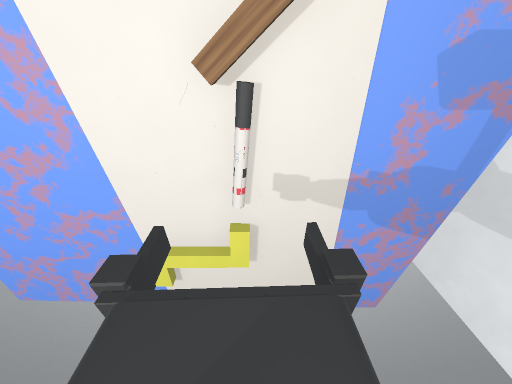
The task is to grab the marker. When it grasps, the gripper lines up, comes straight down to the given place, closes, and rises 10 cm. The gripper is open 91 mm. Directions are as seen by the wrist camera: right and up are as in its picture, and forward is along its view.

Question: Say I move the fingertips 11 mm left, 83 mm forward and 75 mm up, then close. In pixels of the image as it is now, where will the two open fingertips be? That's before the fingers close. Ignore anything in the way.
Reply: [192, 149] and [275, 148]

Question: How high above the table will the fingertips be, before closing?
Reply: 8 mm

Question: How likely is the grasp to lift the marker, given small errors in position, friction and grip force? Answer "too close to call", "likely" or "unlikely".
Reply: too close to call

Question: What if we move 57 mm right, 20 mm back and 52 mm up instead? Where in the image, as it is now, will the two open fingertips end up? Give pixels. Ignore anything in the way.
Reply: [254, 151] and [413, 148]

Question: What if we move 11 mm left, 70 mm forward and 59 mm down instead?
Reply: [187, 278] and [276, 275]

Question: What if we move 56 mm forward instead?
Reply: [194, 222] and [290, 220]

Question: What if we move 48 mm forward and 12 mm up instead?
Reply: [191, 211] and [291, 208]

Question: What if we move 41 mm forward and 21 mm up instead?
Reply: [189, 200] and [293, 198]

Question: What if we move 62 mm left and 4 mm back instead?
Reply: [69, 237] and [211, 233]

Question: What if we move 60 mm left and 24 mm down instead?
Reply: [77, 271] and [215, 267]

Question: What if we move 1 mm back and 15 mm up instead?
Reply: [167, 213] and [304, 210]
